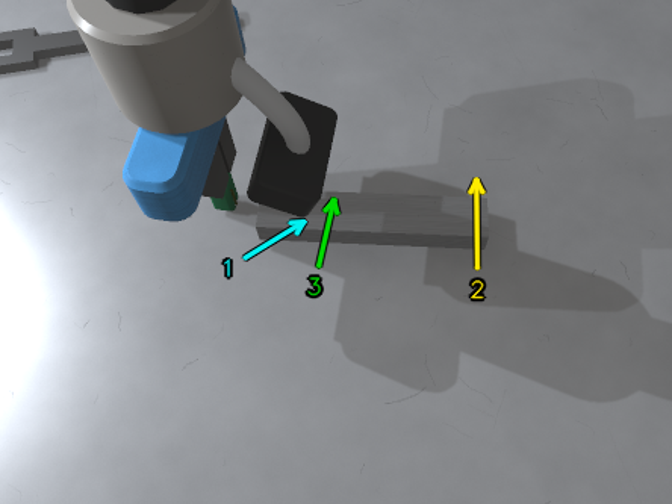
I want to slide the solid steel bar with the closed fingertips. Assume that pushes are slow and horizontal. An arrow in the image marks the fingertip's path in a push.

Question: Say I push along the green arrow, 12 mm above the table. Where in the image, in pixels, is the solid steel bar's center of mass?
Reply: [372, 219]

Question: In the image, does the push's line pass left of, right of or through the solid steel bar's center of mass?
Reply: Left of it

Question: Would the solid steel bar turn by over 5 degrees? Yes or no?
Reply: Yes
